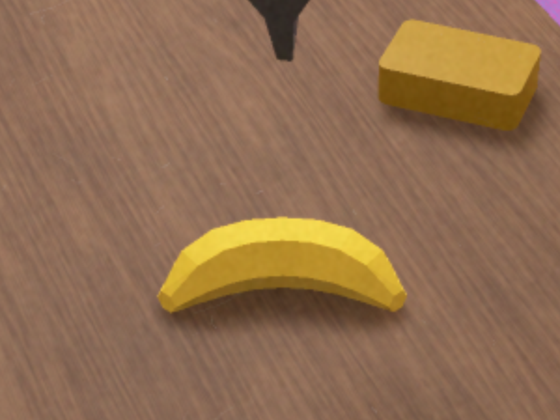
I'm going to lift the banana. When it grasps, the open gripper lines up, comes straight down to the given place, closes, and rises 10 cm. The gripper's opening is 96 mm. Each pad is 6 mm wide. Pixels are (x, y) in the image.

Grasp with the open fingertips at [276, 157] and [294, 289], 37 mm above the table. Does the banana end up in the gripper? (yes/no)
no
